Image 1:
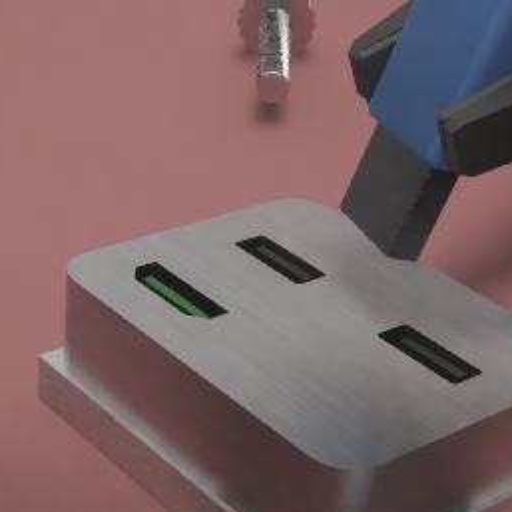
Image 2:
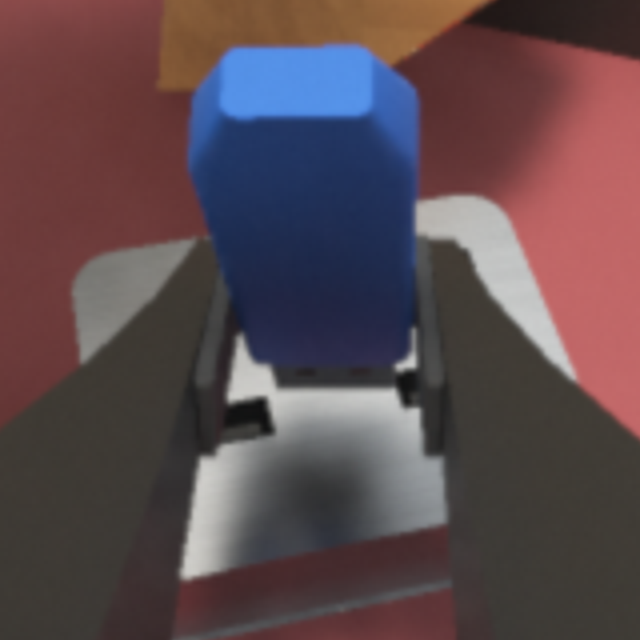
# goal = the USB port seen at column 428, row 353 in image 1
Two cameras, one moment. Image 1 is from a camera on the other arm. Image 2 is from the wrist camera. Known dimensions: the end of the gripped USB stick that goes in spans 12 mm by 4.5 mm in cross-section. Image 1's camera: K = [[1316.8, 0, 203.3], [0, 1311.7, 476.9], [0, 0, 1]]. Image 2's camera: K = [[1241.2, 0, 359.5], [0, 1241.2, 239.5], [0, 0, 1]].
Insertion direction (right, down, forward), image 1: [-0.09, 0.79, 0.60]
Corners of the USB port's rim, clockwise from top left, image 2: [149, 416], [267, 394], [277, 434], [156, 458]
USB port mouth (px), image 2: [213, 425]
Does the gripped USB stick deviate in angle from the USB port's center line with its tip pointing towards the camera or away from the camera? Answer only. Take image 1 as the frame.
Towards
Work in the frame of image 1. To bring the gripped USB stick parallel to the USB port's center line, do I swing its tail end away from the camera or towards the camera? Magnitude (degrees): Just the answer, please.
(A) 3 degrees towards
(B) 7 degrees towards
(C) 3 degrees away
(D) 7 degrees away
B
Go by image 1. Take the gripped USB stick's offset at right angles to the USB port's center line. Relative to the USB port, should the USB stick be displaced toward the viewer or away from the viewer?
Toward the viewer
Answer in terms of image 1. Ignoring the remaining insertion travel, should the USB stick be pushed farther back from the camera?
No.
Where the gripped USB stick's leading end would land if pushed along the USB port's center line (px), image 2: [334, 417]
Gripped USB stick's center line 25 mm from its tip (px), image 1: [472, 33]
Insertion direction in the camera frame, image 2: [-0.03, 0.65, 0.76]
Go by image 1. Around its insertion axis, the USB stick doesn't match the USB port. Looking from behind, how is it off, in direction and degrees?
Clockwise by 14°
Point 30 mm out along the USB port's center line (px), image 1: [486, 104]
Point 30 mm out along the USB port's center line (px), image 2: [192, 241]
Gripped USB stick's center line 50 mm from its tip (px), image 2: [301, 111]
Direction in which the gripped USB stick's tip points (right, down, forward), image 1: [-0.35, 0.78, 0.51]
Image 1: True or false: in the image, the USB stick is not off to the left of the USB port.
False
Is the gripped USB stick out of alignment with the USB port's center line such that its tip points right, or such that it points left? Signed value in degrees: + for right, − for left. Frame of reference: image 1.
-14
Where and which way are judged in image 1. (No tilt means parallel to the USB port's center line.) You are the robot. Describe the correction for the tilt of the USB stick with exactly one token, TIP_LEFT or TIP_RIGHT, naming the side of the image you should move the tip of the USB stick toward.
TIP_RIGHT
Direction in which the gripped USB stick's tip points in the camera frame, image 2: [0.03, 0.42, 0.91]
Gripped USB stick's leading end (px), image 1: [376, 235]
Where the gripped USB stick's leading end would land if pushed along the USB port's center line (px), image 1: [363, 301]
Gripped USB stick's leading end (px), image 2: [335, 369]
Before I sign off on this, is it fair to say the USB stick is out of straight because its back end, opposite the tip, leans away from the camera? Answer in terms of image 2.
No
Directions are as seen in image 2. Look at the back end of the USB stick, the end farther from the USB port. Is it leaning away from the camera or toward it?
Toward it
